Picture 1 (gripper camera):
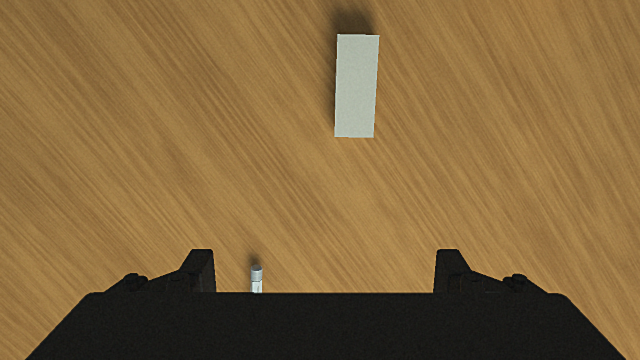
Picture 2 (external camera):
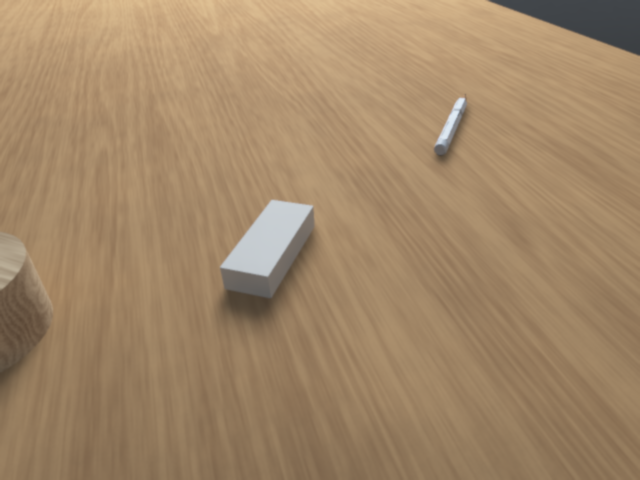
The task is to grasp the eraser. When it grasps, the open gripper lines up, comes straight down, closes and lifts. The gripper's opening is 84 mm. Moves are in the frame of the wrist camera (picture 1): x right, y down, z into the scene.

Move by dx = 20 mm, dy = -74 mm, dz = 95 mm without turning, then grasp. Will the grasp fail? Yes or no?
No

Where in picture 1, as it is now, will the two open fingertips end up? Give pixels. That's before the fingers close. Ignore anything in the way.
(286, 117) and (425, 117)

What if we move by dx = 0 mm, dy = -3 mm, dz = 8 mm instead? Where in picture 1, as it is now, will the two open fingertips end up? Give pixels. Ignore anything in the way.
(220, 261) and (428, 261)

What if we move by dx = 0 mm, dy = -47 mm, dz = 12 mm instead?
(222, 152) and (426, 152)

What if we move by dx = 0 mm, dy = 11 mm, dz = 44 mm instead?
(237, 277) and (409, 277)

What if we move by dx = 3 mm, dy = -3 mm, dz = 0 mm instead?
(222, 264) and (441, 265)

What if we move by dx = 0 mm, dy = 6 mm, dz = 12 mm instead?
(222, 282) and (426, 282)

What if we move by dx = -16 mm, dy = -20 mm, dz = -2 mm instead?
(171, 222) and (393, 222)

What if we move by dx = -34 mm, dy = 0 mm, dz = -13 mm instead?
(109, 281) and (346, 281)

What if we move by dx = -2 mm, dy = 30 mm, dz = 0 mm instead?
(209, 350) and (428, 351)
